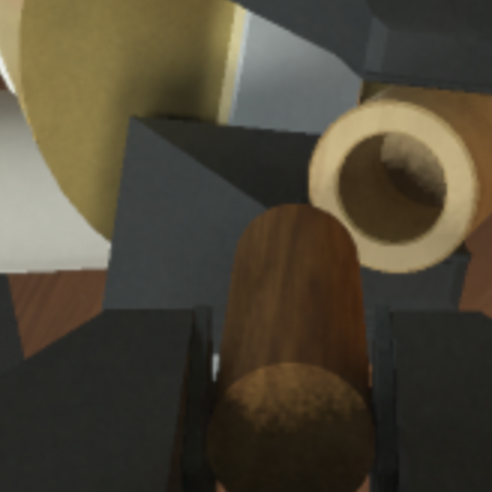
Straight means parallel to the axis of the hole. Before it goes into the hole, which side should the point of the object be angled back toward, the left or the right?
It should be angled back toward the right.
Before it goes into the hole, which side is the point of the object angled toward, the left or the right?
It's angled toward the left.
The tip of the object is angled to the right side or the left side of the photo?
It is angled to the left side.
